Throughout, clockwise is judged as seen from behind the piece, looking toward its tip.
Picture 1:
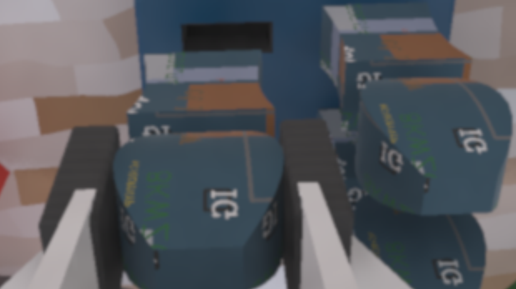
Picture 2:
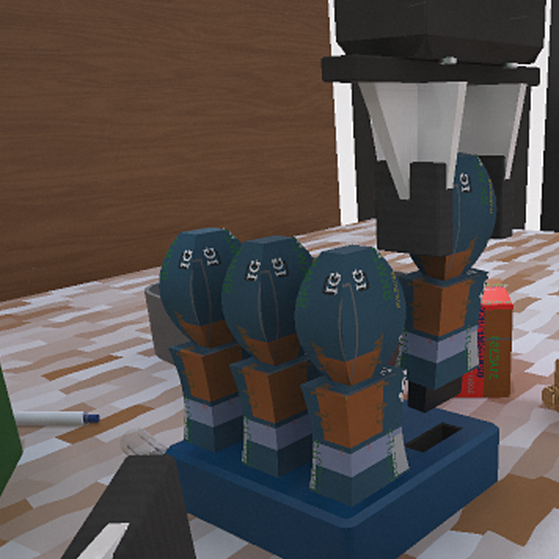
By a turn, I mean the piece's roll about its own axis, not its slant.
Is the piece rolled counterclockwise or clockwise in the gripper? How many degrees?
0°

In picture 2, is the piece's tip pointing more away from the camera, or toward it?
away
